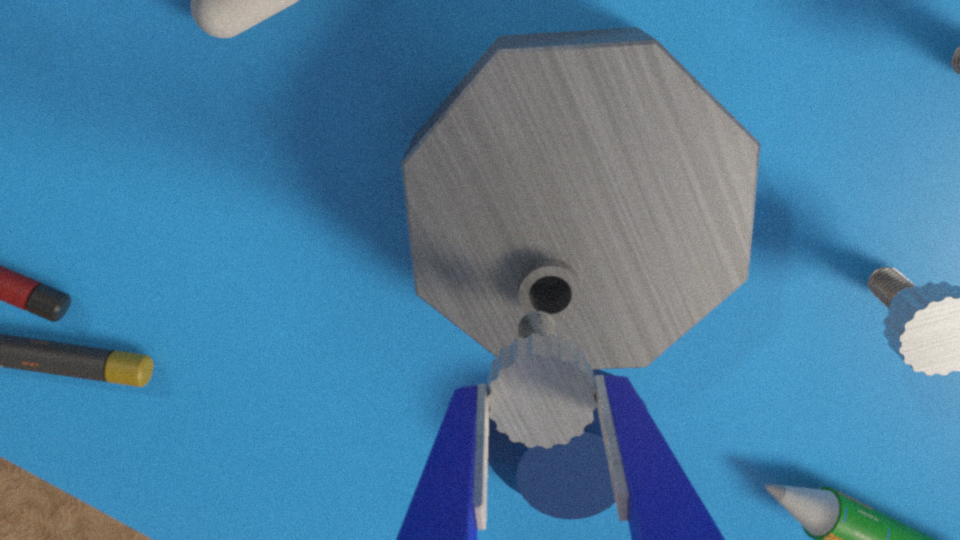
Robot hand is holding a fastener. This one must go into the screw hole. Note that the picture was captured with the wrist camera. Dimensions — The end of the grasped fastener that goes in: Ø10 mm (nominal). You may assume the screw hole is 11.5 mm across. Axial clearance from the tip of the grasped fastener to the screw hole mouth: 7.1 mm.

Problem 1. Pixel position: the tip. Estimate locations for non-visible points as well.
[537, 327]

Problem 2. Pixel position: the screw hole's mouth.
[550, 295]

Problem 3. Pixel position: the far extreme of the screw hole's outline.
[552, 314]

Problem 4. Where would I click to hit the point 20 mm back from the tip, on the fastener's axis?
[539, 365]

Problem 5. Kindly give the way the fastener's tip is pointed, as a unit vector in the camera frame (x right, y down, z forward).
[0.04, -0.39, 0.92]

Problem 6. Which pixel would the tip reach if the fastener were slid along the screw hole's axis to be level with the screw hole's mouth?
[535, 314]

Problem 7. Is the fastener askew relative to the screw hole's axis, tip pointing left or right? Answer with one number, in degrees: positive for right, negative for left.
+1

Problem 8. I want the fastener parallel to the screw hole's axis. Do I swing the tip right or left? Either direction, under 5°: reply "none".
none

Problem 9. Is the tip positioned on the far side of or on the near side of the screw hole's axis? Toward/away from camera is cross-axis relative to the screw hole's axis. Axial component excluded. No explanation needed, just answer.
Far side

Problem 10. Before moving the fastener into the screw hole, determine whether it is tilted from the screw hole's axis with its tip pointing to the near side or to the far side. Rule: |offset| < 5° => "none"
none

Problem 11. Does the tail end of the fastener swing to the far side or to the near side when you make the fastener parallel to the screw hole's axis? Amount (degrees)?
Far side, 1°
